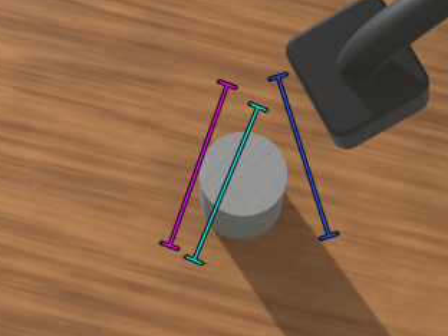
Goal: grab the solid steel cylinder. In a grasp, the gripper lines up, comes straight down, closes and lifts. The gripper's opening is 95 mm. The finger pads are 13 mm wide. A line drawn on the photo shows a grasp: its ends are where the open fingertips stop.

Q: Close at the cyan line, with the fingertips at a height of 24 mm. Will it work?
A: Yes
